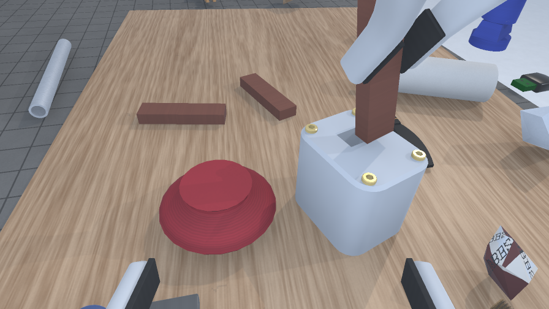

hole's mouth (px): [357, 134]
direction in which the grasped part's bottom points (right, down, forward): [0.13, 0.74, 0.66]
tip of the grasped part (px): [374, 132]
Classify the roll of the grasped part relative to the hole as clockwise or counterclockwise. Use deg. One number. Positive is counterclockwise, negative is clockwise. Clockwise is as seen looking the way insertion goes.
-3
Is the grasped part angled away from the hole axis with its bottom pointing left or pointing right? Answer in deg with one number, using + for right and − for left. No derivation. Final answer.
9
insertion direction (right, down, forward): [-0.03, 0.76, 0.65]
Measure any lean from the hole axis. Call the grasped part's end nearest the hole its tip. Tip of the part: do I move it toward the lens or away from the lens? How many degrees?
Toward the lens, 4°
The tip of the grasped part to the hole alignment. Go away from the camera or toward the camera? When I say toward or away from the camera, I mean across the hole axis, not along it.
away
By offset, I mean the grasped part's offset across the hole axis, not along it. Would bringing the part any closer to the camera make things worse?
Yes
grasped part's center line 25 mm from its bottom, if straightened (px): [389, 75]
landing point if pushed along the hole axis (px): [372, 140]
